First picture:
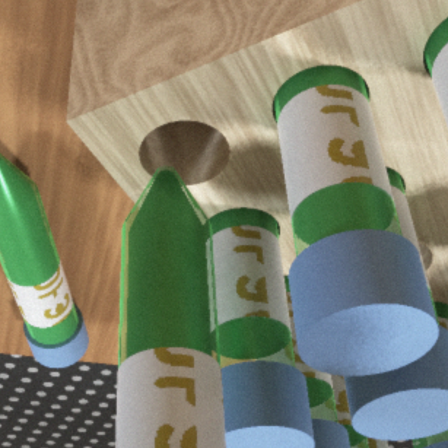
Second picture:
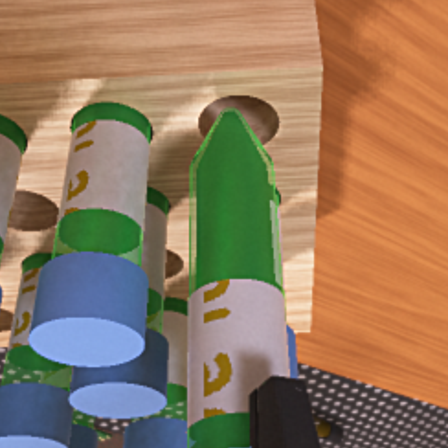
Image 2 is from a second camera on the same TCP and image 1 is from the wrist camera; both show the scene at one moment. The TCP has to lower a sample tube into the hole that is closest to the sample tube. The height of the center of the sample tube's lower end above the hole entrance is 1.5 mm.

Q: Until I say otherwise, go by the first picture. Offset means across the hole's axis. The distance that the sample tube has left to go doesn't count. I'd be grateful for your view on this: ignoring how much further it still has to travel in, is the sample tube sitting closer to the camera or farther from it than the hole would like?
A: farther
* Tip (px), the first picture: (166, 173)
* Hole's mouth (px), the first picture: (184, 154)
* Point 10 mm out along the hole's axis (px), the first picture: (186, 193)
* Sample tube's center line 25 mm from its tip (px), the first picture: (167, 275)
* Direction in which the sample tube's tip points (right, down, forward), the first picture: [-0.03, -0.80, 0.60]
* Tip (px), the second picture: (230, 114)
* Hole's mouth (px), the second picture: (238, 124)
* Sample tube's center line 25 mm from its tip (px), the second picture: (233, 210)
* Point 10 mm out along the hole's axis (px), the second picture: (239, 159)
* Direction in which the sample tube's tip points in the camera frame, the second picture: [-0.05, -0.81, 0.59]
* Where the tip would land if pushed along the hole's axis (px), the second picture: (230, 108)
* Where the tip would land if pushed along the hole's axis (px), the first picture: (165, 167)
